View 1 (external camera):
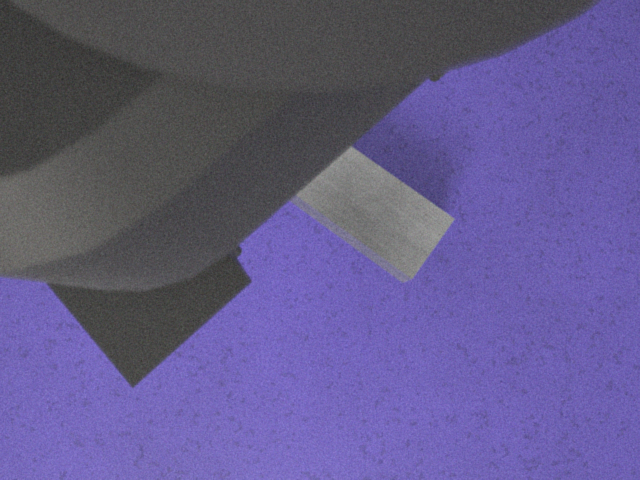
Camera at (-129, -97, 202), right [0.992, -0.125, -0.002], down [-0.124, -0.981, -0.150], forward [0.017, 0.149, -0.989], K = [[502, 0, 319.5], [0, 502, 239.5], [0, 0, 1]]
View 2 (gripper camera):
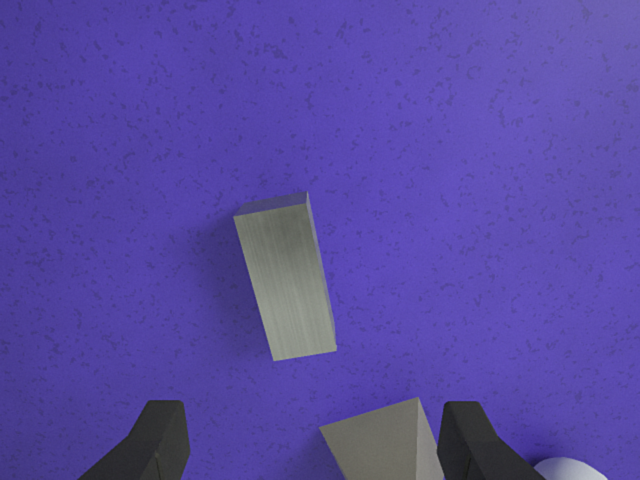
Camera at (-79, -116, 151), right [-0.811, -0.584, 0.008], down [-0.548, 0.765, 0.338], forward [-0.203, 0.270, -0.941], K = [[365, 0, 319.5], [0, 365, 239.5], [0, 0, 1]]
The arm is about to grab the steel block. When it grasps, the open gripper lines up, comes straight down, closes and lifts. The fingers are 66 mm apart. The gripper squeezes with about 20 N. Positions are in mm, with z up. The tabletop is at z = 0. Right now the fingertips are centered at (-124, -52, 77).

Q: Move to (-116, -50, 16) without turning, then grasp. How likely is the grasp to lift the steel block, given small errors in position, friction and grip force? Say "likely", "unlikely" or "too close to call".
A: likely

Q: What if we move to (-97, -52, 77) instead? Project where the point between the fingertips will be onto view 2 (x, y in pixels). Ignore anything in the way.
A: (225, 379)

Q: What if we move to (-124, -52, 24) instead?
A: (313, 316)

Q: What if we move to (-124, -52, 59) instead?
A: (314, 378)

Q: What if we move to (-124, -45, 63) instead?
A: (301, 402)

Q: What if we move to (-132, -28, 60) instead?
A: (290, 439)

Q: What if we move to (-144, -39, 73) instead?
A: (342, 473)

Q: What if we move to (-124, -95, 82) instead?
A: (427, 322)

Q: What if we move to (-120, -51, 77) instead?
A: (299, 422)
